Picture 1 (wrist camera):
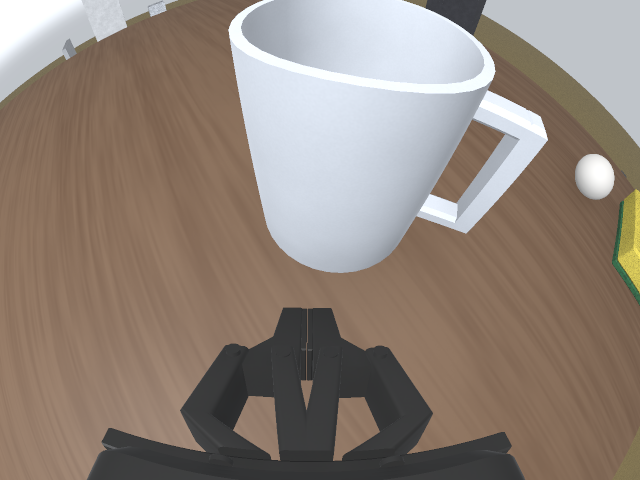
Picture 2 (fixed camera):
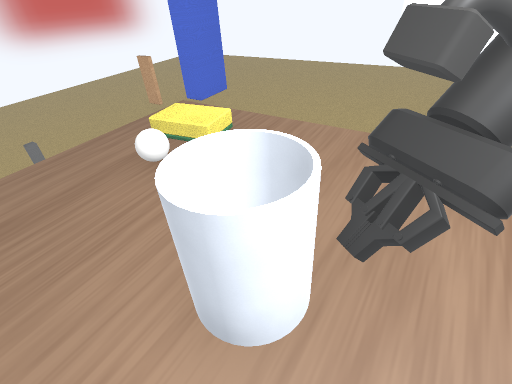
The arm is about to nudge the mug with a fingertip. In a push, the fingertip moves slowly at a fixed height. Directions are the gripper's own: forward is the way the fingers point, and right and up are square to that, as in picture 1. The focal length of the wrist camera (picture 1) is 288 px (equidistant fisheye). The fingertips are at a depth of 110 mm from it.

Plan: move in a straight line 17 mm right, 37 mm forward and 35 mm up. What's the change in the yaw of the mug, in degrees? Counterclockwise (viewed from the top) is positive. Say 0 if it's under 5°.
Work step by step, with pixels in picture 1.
The push goes from (307, 323) to (345, 213).
In picture 1, it goes mostly up.
The center of mass is at (360, 152). Projected to the push's height, it's at (352, 187).
The push's line passes through the center of mass.
Pushing up, through the center of mass, slides it with almost no turn.
Answer: 0

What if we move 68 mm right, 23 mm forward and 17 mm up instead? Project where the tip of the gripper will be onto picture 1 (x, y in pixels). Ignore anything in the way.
(451, 261)

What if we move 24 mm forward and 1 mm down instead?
(307, 294)

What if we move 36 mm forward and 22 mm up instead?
(308, 239)

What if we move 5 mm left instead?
(294, 323)

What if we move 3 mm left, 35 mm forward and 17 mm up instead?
(301, 250)

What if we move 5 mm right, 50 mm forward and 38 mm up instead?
(320, 198)
